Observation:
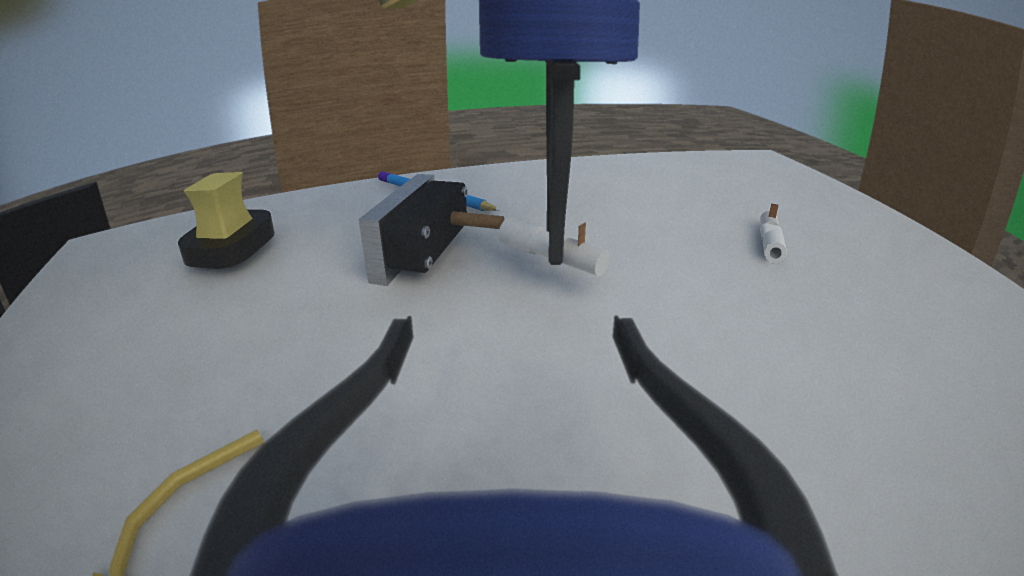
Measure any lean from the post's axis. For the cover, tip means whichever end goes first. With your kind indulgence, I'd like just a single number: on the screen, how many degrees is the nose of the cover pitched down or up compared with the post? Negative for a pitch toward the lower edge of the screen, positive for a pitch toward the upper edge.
+10°
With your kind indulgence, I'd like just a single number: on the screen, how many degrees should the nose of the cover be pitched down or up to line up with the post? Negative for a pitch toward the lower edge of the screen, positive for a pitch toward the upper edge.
-10°
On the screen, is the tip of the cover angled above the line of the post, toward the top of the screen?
Yes
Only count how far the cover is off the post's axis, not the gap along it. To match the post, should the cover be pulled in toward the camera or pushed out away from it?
Pushed out
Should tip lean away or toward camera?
toward
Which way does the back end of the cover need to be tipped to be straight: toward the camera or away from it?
The back end needs to be tipped away from the camera.
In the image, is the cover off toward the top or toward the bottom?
Bottom
